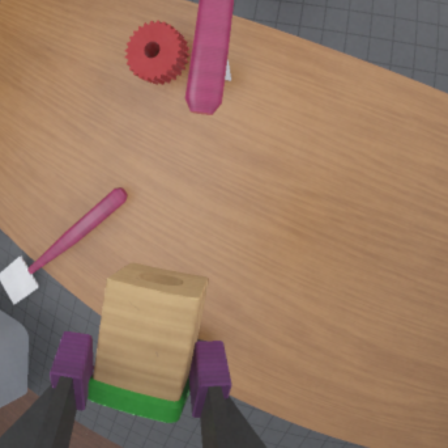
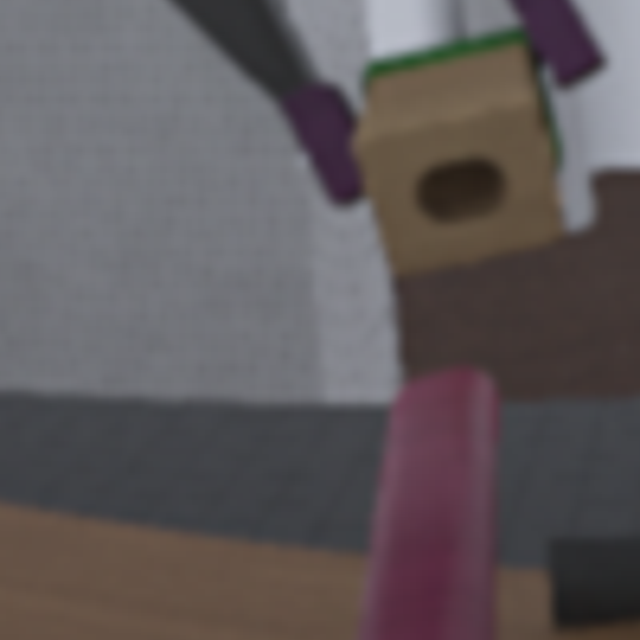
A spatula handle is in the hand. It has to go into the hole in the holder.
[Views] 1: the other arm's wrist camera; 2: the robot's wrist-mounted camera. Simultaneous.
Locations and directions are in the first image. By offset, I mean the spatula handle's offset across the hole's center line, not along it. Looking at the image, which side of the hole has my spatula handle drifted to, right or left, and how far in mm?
Right, 4.8 mm
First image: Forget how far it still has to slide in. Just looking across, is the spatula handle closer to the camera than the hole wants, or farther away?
farther away
